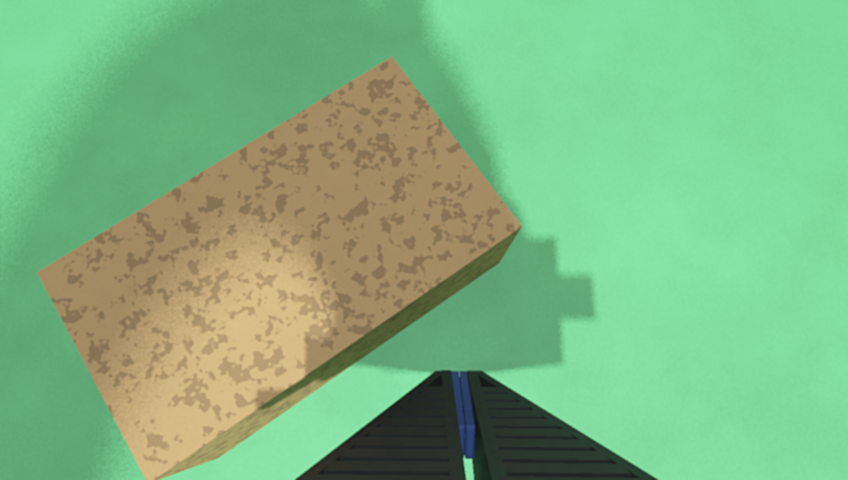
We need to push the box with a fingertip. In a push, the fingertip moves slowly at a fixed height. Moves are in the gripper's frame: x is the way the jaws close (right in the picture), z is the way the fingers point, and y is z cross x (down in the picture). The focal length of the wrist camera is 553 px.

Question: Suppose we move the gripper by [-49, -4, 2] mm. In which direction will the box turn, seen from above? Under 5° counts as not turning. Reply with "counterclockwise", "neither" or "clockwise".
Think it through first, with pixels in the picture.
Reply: The push goes from [458, 384] to [293, 366].
In the picture, it goes mostly left.
The center of mass is at [301, 267]. Projected to the push's height, it's at [308, 274].
The push's line passes below the center of mass.
Pushing left, below the center of mass, turns it clockwise.
Answer: clockwise
